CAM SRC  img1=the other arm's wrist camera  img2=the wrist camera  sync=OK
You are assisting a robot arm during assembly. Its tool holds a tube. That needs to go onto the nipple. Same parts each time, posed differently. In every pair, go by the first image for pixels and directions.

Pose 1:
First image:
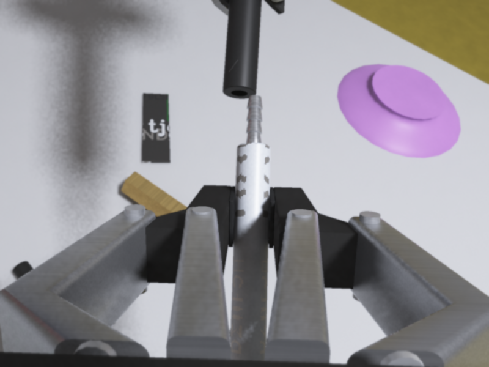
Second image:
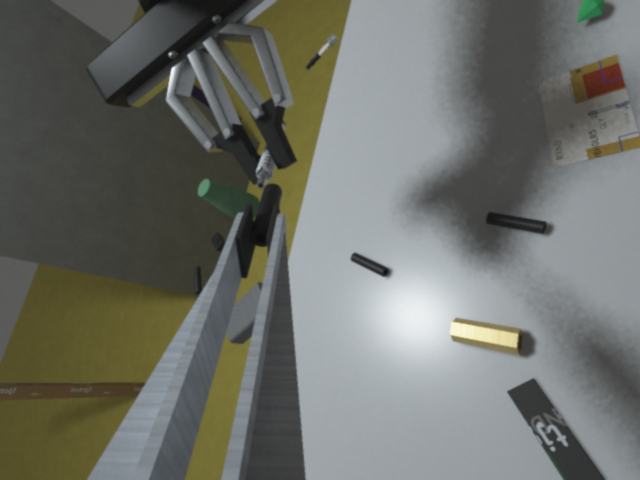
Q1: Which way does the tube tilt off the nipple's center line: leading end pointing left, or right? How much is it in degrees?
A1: 1.8° left
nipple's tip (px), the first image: [255, 97]
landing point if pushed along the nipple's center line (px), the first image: [239, 102]

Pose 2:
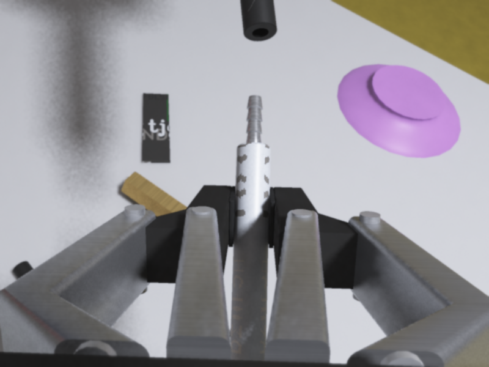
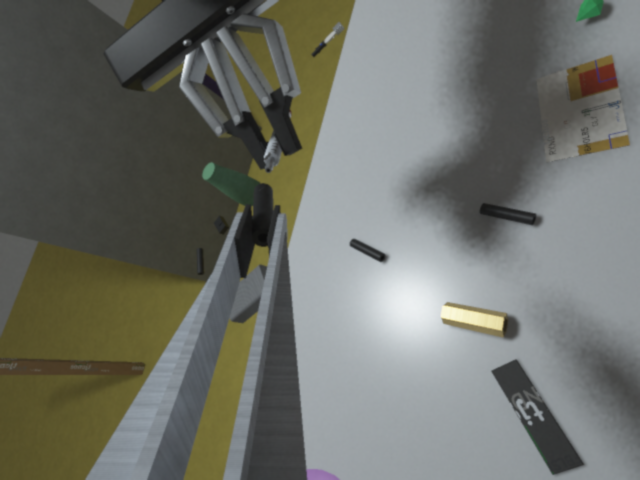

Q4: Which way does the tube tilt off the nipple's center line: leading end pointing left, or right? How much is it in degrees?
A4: 7.0° right
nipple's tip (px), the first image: [255, 97]
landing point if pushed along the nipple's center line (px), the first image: [258, 99]

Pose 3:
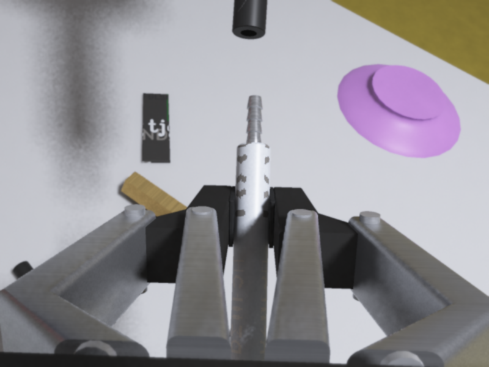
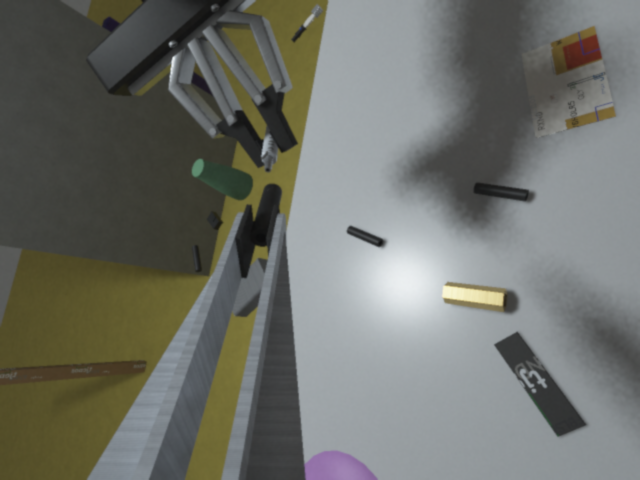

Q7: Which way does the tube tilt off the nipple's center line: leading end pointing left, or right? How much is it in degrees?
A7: 2.0° left
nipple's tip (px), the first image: [255, 97]
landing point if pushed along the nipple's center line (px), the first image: [246, 100]
